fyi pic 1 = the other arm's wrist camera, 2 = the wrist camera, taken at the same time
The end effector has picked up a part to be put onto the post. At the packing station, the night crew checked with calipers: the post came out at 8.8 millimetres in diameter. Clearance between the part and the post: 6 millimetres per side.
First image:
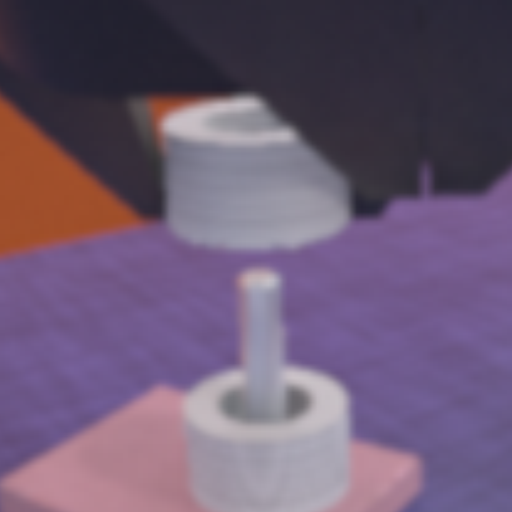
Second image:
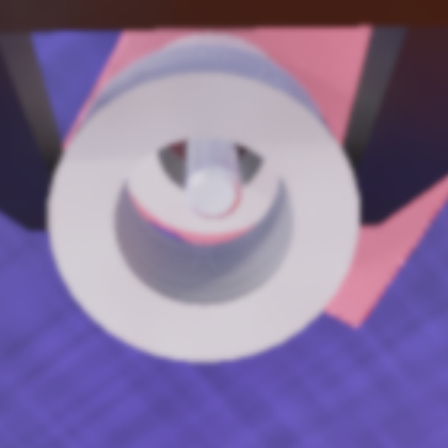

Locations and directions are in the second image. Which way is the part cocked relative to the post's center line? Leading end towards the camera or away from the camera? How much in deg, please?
0°

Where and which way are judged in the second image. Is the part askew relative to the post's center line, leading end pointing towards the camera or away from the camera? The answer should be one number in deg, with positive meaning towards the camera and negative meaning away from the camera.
0

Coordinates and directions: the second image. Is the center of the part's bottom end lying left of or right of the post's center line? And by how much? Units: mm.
Left, 1.4 mm

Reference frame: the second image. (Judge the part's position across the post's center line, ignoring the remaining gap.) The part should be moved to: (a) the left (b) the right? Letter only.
b

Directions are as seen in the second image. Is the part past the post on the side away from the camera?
No
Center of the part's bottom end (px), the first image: [259, 219]
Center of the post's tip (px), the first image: [258, 275]
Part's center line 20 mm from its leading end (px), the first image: [255, 120]
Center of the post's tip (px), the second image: [213, 195]
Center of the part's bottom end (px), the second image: [203, 172]
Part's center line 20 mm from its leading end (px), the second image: [204, 224]
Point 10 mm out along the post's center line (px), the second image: [215, 218]
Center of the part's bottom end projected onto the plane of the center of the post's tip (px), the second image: [202, 143]
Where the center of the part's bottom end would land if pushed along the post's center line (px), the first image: [262, 290]
